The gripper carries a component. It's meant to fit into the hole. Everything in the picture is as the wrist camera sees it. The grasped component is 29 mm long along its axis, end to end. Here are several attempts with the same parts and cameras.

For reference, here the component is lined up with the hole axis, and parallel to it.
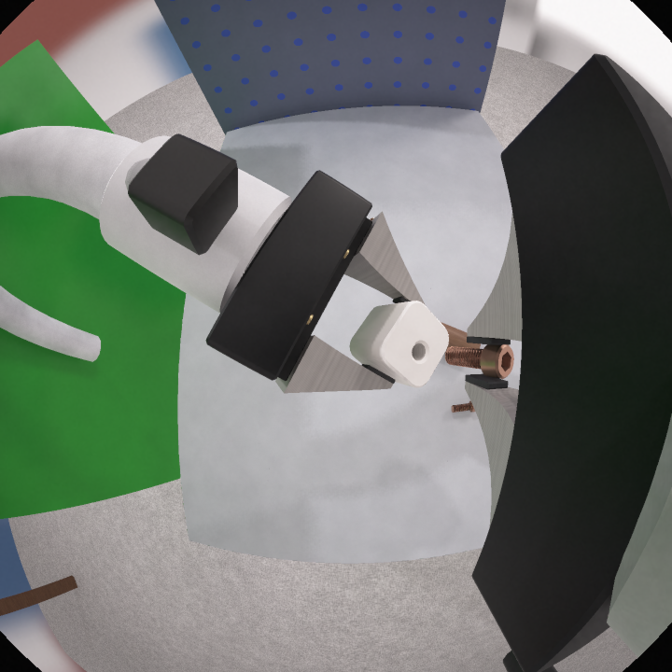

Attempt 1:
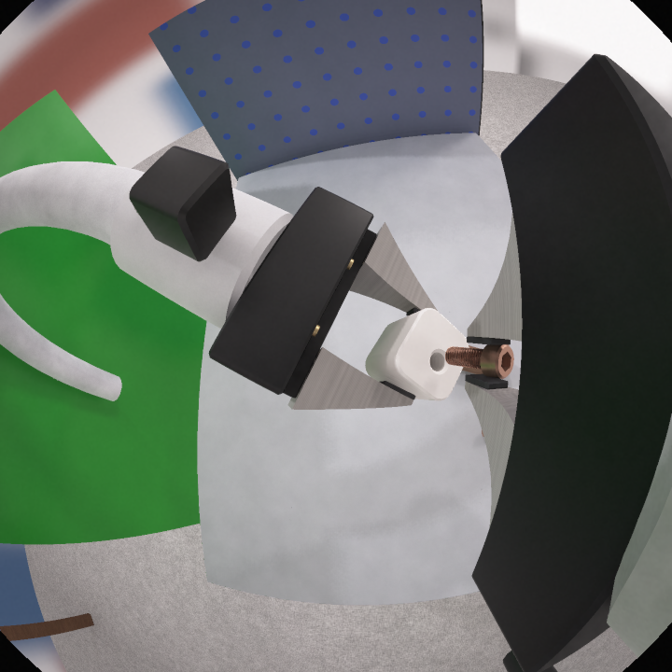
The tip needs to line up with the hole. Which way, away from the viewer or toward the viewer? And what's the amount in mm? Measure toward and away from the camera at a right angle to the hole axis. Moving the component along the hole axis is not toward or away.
Toward, 0.2 mm
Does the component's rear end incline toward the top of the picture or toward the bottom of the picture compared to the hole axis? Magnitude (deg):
Down, 10.3°
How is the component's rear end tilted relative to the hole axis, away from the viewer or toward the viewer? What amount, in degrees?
Away, 4.8°
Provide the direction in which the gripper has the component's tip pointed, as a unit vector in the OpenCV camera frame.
[-0.36, -0.01, 0.93]

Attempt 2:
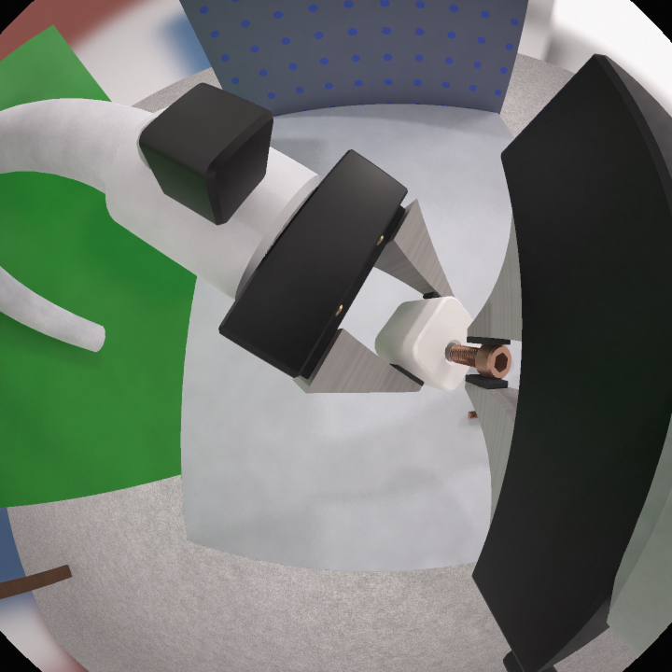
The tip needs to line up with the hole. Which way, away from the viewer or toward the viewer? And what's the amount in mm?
Away, 2.2 mm
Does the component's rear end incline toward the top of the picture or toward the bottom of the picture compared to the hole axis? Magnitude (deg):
Down, 2.4°
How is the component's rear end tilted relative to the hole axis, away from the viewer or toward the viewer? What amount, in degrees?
Toward, 10.4°
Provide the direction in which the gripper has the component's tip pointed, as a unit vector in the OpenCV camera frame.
[-0.15, -0.04, 0.99]

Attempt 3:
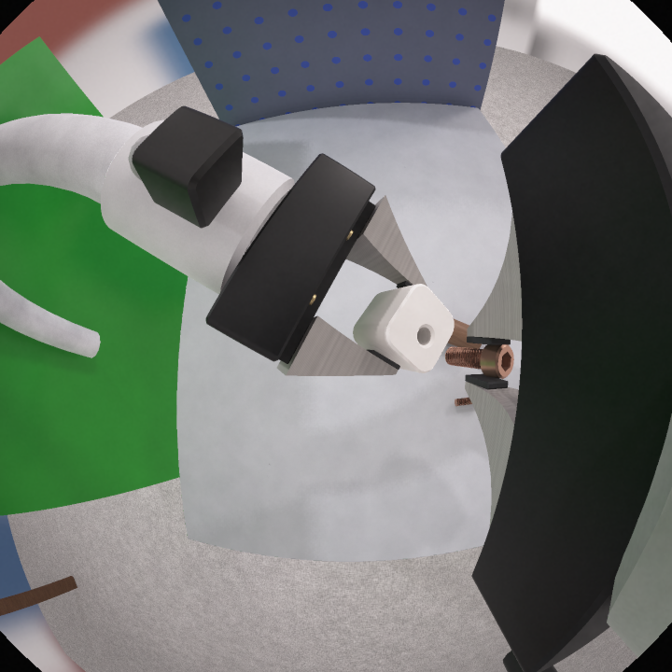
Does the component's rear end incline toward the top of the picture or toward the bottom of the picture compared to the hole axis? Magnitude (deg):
Up, 0.2°
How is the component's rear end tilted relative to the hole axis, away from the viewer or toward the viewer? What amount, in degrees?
Toward, 0.1°
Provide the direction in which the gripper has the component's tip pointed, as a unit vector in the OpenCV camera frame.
[-0.35, -0.01, 0.94]

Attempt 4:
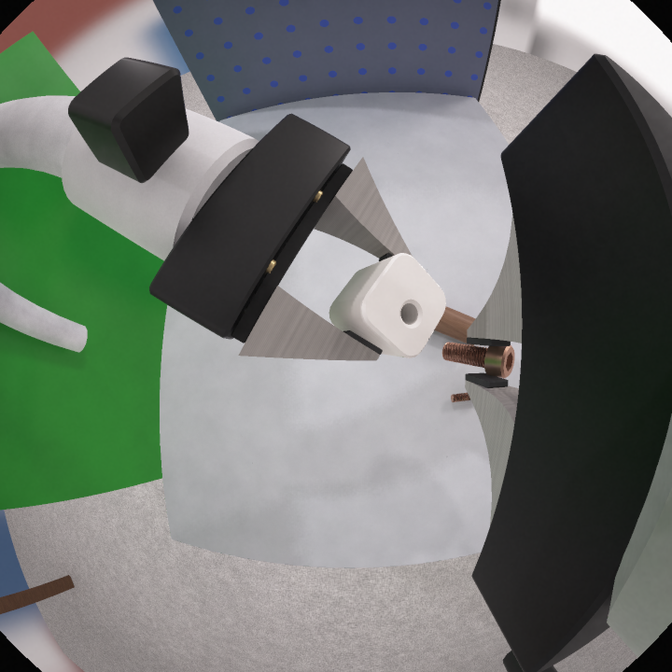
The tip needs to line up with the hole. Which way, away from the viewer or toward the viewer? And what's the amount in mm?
Toward, 16.0 mm
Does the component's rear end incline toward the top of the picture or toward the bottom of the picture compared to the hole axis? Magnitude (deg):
Down, 4.5°
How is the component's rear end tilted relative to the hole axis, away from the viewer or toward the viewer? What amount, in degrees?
Away, 10.9°
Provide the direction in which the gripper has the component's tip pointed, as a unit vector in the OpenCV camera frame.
[-0.52, -0.09, 0.85]

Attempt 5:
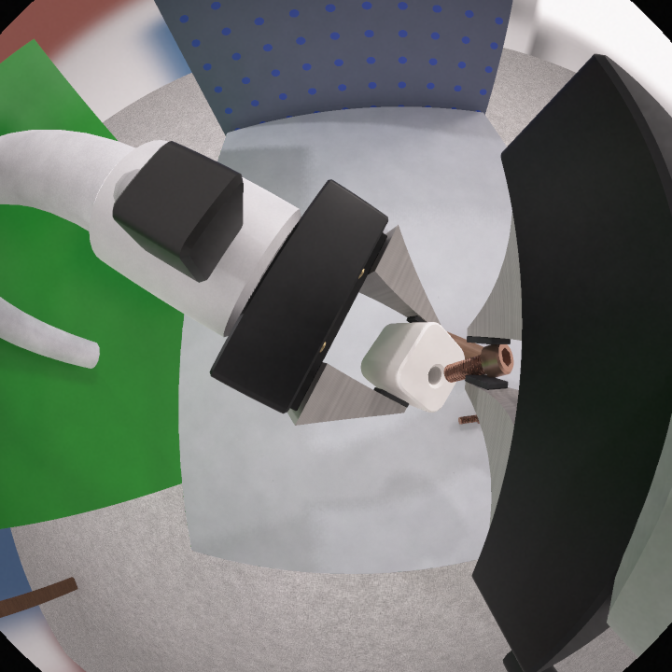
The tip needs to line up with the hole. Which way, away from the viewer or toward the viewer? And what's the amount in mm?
Away, 3.8 mm
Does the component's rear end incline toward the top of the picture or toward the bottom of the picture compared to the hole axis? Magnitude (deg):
Up, 19.0°
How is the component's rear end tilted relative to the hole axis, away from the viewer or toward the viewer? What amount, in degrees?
Away, 0.5°
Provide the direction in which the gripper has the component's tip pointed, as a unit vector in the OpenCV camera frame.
[-0.41, 0.30, 0.86]

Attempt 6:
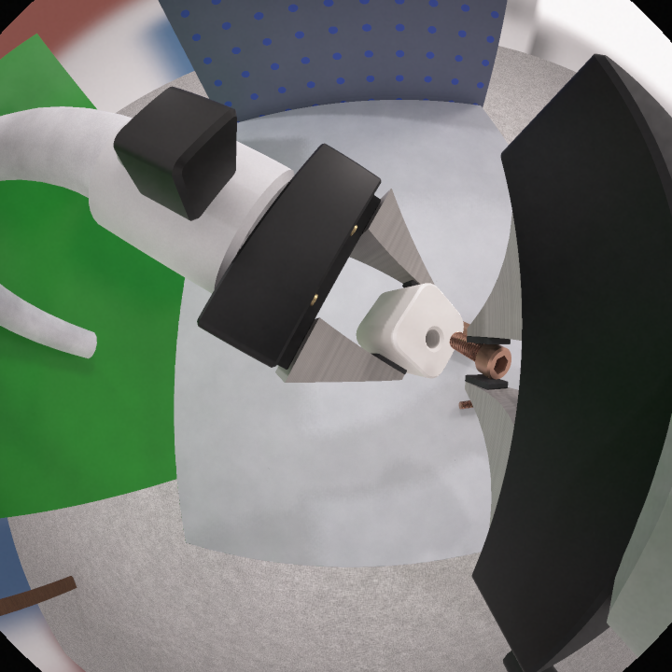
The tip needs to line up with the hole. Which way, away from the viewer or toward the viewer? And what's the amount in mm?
Toward, 4.4 mm
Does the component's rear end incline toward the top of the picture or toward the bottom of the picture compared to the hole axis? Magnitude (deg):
Down, 15.8°
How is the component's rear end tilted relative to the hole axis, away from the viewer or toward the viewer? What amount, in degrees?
Toward, 9.4°
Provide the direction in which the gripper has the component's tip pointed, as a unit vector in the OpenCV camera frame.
[-0.18, -0.28, 0.94]

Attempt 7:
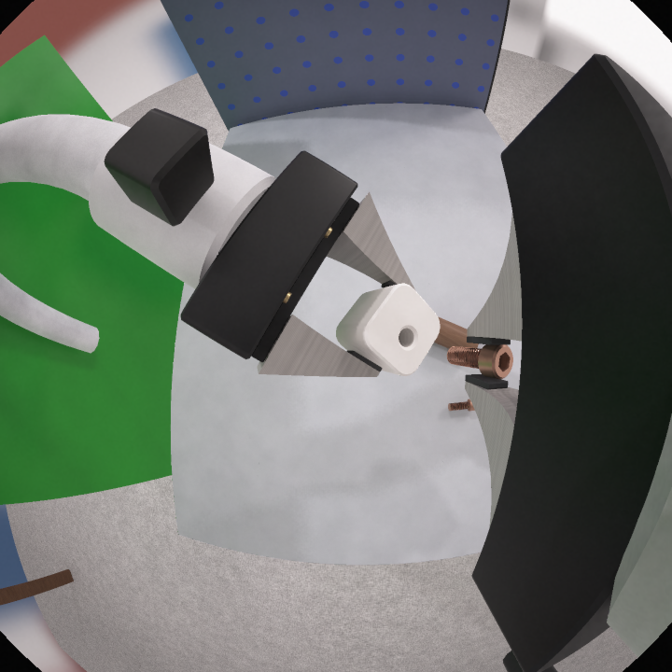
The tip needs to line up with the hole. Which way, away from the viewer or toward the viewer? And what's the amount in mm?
Toward, 12.3 mm
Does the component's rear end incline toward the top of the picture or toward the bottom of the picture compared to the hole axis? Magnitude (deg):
Down, 0.6°
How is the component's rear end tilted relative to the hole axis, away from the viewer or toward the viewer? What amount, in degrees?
Toward, 4.2°
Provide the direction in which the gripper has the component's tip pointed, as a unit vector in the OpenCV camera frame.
[-0.27, -0.02, 0.96]
